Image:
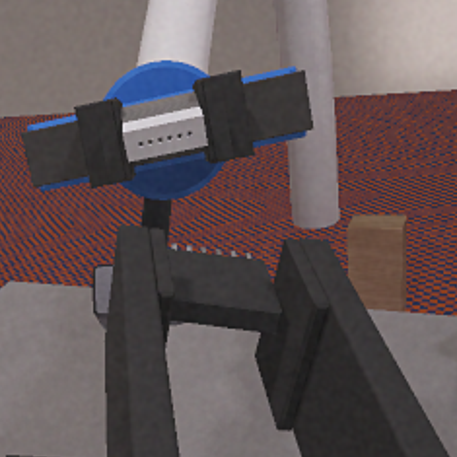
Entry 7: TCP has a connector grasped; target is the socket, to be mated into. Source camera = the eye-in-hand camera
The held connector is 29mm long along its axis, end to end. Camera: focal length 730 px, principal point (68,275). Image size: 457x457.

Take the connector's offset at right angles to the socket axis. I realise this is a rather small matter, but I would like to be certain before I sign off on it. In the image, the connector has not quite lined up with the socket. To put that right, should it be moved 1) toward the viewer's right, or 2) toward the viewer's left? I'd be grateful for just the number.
2

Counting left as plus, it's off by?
-4 mm

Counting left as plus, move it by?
4 mm

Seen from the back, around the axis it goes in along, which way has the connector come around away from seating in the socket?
Clockwise

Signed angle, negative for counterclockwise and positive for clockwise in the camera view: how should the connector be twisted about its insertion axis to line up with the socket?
-17.7°

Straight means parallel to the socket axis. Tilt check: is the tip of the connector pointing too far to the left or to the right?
right

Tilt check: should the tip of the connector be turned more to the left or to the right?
left

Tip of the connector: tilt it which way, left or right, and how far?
2.1° to the left

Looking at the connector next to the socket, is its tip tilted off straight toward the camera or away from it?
Its tip is tilted off away from the camera.

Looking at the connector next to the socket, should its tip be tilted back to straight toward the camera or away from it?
Its tip should be tilted back toward the camera.

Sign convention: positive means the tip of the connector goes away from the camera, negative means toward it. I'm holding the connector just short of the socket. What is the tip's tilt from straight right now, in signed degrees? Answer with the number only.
9.5

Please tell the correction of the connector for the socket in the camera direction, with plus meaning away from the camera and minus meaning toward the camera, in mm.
+1 mm

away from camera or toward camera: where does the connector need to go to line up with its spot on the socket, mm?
away from camera, 1 mm
